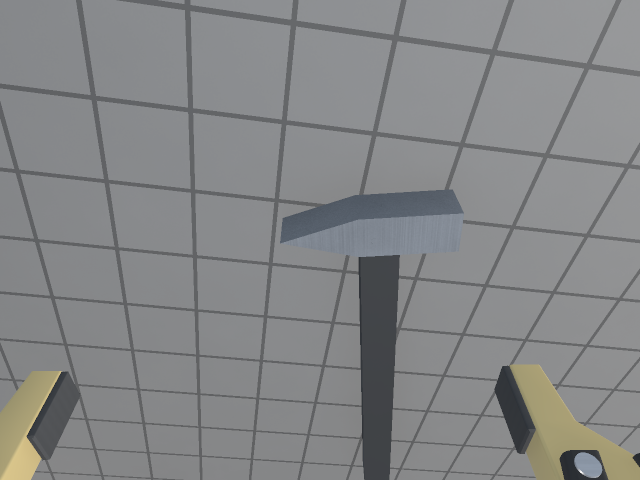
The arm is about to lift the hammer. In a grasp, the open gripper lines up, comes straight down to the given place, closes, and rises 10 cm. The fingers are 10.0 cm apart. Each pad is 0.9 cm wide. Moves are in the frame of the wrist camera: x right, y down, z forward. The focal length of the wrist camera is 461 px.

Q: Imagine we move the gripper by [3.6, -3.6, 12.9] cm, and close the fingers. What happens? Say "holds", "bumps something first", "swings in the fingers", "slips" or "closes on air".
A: holds

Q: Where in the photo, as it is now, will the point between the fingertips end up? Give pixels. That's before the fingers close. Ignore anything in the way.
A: [375, 234]

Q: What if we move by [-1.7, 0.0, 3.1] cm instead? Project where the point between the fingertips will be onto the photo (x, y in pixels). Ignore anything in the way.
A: [238, 349]

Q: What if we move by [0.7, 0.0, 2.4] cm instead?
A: [315, 354]

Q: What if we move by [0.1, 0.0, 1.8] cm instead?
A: [295, 360]

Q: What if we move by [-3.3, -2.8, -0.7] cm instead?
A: [137, 261]

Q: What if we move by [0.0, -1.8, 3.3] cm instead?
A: [294, 289]

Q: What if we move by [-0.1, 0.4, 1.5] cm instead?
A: [286, 376]
